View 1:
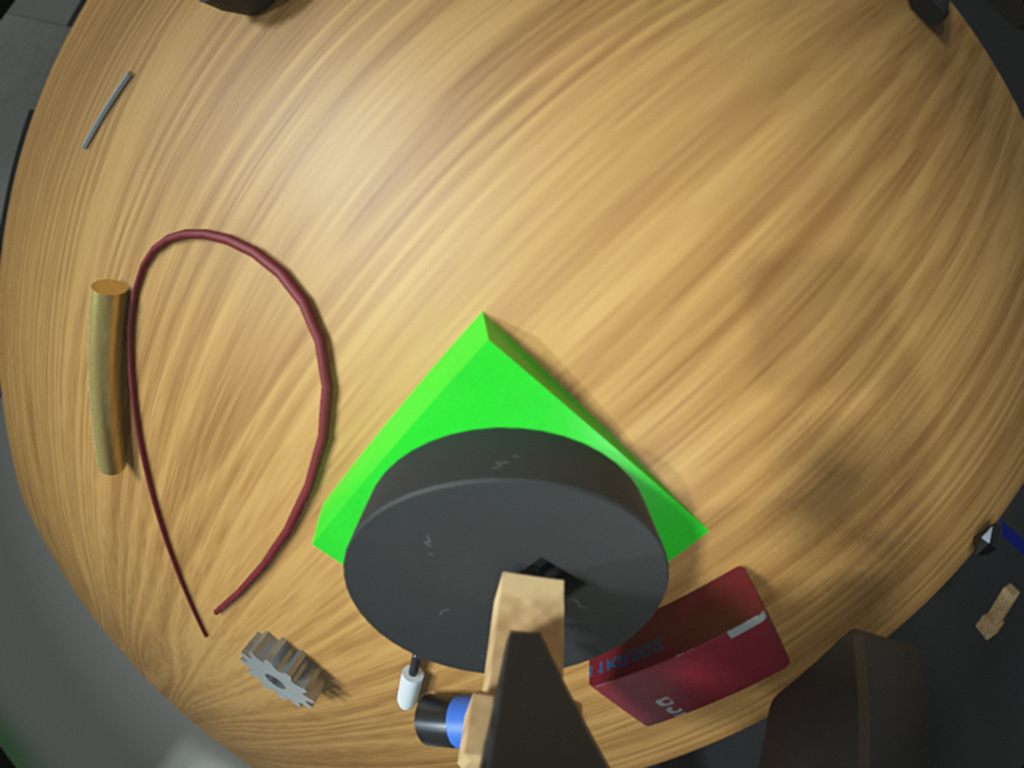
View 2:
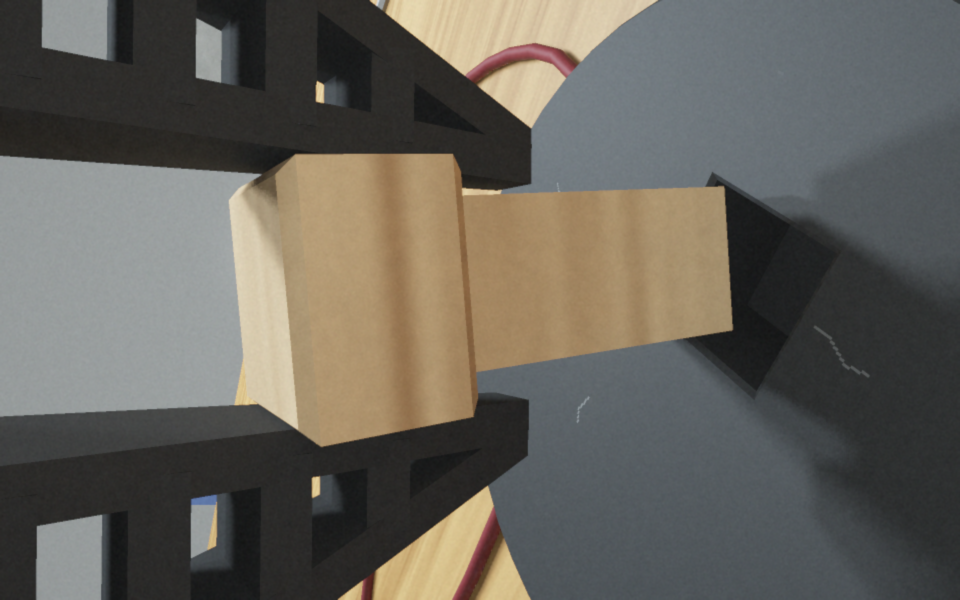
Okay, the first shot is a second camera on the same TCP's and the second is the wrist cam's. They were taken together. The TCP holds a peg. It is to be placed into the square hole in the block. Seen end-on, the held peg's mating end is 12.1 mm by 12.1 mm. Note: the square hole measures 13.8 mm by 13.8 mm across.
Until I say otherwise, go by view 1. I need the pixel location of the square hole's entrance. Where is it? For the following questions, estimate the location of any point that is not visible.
[542, 587]

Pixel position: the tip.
[527, 590]

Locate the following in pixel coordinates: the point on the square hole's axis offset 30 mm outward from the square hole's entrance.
[551, 714]

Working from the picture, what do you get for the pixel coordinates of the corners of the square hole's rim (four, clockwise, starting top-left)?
[496, 589], [541, 558], [586, 584], [542, 611]

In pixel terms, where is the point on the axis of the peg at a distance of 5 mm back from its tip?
[526, 610]

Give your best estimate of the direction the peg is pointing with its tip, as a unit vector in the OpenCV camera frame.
[0.07, -0.46, 0.88]

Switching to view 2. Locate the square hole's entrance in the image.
[732, 282]

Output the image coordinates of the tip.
[680, 260]

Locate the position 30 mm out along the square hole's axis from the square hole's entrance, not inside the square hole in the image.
[440, 275]

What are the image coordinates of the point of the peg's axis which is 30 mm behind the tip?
[372, 289]

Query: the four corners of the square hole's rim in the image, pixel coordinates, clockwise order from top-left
[713, 179], [833, 253], [752, 391], [654, 305]

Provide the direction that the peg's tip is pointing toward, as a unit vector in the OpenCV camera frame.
[0.88, -0.09, 0.47]

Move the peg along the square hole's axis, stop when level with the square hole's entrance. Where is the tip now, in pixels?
[700, 261]

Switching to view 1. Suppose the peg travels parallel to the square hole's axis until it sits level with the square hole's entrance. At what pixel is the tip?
[527, 580]

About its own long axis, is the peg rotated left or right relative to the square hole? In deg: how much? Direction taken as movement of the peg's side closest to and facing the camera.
left, 32°

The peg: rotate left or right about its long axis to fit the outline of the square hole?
right

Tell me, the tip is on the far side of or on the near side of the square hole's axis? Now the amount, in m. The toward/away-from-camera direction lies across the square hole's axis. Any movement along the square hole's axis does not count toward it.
near side, 0.0028 m

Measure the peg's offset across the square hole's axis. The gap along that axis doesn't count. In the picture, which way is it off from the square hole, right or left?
left

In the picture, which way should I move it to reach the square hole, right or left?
right

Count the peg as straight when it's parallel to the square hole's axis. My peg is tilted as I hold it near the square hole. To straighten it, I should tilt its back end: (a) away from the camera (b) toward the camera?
b

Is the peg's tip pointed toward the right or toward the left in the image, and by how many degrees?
Toward the right, 5°

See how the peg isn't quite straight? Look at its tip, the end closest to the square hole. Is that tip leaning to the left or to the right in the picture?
Right

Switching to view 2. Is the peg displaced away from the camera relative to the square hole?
Yes

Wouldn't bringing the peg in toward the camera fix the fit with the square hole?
Yes
